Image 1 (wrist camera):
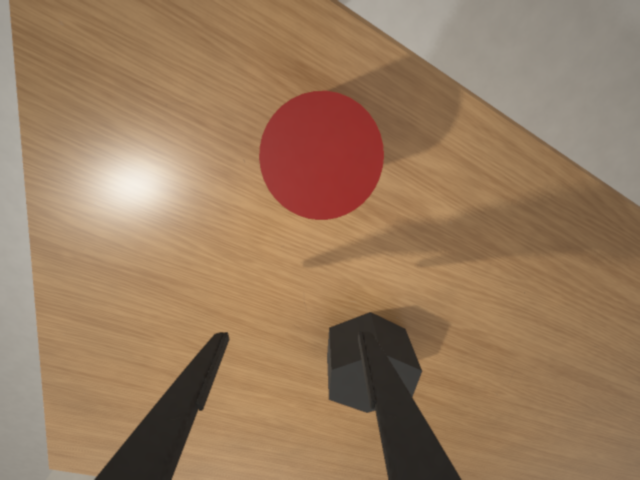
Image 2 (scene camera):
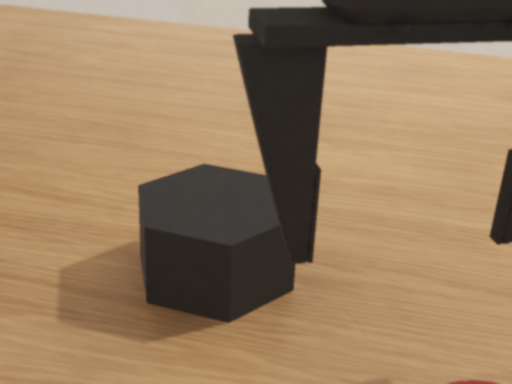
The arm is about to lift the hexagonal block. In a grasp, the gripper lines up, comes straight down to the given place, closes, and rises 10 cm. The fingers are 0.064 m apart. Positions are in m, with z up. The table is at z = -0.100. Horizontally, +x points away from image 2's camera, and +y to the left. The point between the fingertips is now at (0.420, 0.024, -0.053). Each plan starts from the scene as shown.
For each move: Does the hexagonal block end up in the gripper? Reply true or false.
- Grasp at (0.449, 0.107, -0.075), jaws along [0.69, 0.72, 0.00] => false
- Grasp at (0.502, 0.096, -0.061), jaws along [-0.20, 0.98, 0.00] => false
